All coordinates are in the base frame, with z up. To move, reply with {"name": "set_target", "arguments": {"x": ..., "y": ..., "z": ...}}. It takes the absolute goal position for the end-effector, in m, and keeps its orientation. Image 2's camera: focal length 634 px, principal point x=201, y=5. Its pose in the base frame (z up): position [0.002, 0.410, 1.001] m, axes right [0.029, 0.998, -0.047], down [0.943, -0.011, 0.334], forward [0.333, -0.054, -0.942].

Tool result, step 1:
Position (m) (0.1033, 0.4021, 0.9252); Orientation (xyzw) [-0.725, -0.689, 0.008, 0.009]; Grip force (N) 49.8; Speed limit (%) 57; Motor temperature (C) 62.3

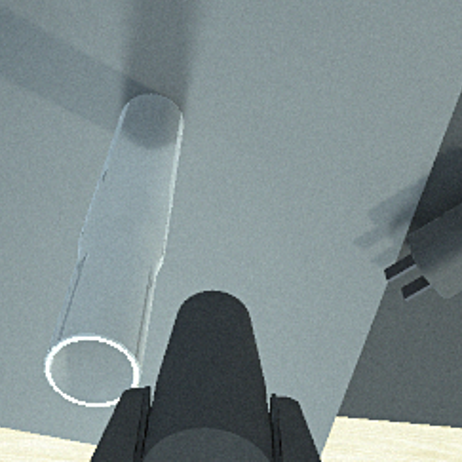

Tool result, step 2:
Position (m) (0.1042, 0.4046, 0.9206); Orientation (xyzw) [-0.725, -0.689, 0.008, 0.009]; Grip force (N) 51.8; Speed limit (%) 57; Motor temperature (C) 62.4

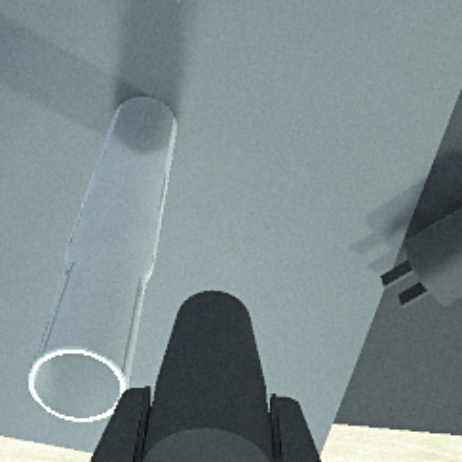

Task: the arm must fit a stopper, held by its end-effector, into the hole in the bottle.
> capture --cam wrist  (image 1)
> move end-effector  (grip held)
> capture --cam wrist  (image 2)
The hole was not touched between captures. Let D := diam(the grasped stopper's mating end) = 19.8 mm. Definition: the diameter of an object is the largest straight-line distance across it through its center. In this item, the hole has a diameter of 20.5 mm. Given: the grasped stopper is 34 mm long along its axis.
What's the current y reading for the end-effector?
0.4046 m
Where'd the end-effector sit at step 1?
(0.1033, 0.4021, 0.9252)
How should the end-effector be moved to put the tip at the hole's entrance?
{"name": "set_target", "arguments": {"x": 0.1324, "y": 0.3719, "z": 0.9126}}
